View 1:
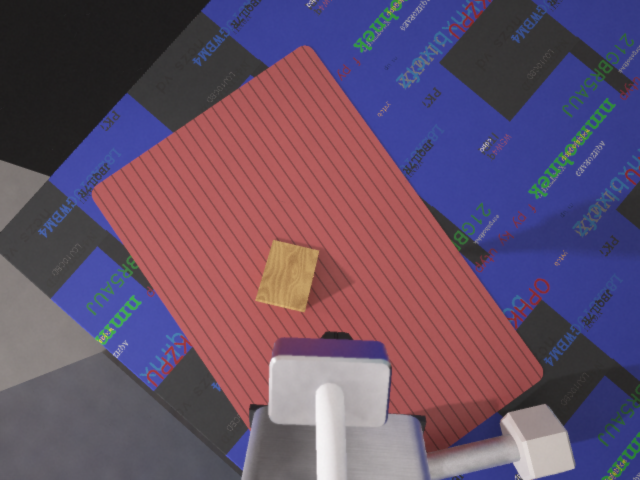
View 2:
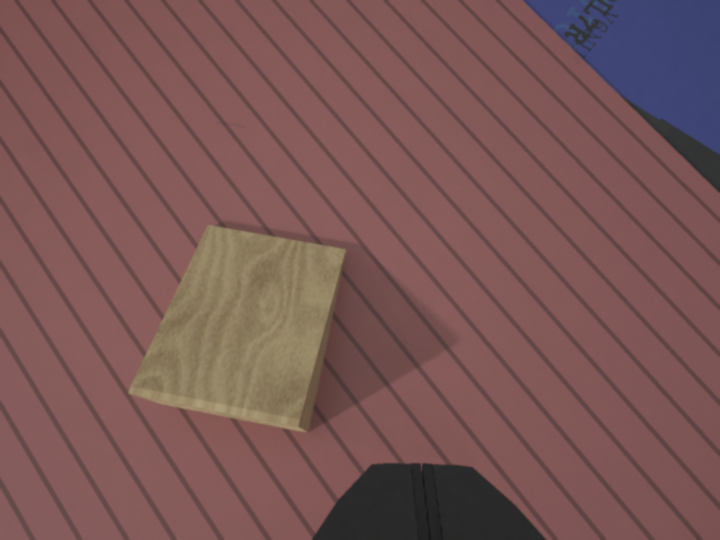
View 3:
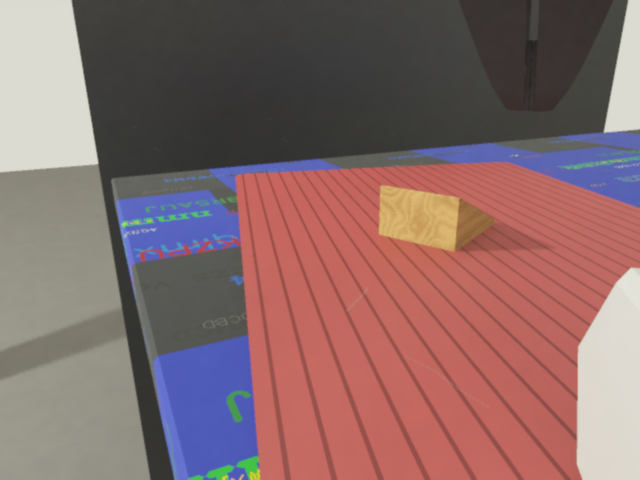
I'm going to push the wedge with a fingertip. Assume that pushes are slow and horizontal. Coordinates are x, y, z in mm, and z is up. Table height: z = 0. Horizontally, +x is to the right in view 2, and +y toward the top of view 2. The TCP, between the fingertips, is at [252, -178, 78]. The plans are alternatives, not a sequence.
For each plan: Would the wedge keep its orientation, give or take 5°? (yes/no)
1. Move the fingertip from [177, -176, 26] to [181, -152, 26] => no
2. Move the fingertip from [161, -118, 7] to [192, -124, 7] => no
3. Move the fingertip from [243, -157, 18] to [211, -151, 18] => no
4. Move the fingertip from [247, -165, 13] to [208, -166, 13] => no
